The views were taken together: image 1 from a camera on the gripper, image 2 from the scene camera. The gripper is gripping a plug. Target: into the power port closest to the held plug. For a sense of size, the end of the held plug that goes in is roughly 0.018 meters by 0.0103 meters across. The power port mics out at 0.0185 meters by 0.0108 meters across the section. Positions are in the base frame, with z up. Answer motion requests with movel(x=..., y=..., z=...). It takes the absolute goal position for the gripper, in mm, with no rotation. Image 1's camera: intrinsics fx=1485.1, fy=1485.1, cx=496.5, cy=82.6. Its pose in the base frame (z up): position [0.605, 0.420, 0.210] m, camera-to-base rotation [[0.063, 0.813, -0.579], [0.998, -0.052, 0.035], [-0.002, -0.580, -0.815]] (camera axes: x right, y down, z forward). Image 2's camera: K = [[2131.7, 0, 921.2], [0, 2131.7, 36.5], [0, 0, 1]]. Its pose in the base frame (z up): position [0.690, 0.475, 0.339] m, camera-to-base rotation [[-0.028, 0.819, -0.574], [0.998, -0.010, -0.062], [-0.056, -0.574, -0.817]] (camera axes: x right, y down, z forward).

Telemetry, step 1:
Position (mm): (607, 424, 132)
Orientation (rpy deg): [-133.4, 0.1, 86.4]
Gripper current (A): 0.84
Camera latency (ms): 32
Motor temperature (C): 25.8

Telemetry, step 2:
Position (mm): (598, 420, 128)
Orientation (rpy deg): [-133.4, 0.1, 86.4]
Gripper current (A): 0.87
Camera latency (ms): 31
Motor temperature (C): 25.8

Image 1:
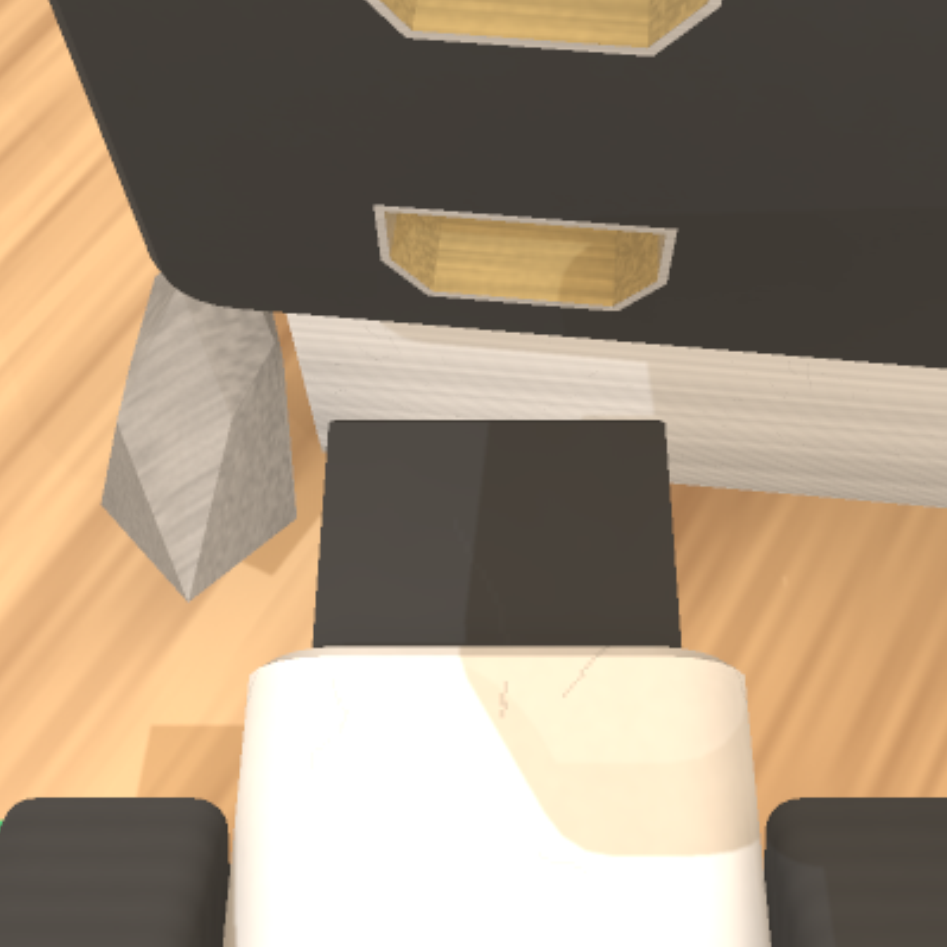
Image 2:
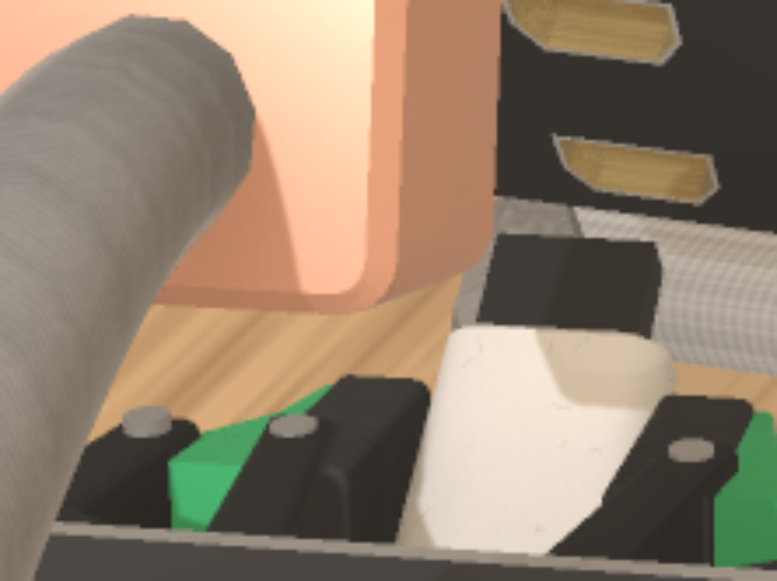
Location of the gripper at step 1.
(607, 424, 132)
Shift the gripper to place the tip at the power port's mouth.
movel(x=581, y=423, z=119)
